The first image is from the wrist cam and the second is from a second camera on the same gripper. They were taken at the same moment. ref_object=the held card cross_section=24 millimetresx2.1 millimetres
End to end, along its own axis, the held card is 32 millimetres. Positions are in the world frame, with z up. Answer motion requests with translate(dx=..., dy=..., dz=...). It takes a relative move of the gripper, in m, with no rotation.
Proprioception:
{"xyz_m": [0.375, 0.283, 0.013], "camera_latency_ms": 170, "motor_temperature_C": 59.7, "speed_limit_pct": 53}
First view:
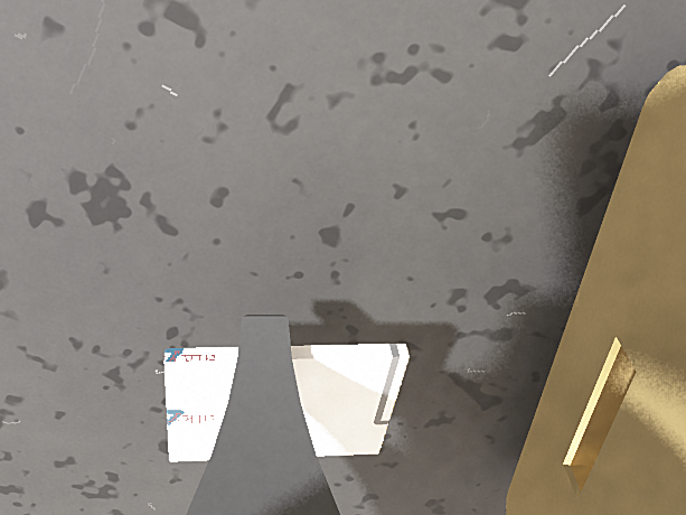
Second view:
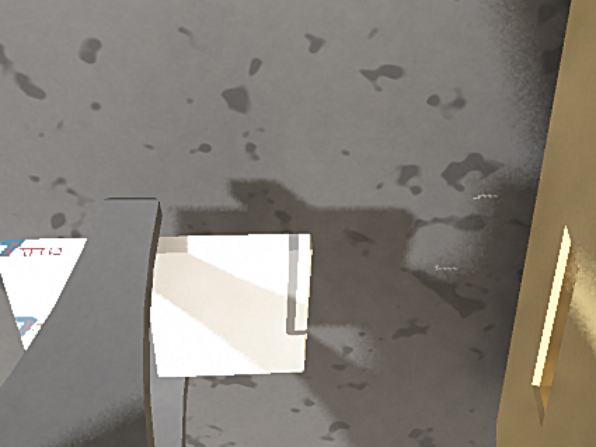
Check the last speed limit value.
53%

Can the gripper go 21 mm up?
translate(dx=0.000, dy=0.000, dz=0.021)
